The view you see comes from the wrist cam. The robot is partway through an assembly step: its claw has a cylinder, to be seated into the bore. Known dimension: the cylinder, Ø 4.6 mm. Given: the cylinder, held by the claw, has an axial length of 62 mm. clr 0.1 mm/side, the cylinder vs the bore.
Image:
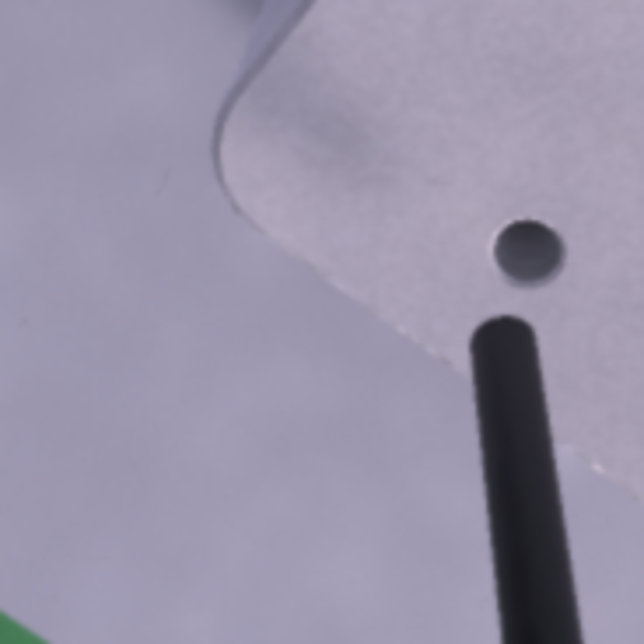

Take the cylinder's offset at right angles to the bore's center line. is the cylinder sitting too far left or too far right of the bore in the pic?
too far left

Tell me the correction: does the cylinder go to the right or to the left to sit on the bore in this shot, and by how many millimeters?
To the right, 1.3 millimeters

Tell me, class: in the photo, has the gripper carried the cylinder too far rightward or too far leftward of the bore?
It has carried it too far leftward.

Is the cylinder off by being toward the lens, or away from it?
Away from the lens, 2.5 mm.

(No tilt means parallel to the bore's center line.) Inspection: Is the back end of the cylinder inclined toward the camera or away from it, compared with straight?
The back end is inclined 9° away from the camera.

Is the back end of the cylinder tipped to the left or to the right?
right

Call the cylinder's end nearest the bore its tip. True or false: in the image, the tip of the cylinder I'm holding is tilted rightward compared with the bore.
False
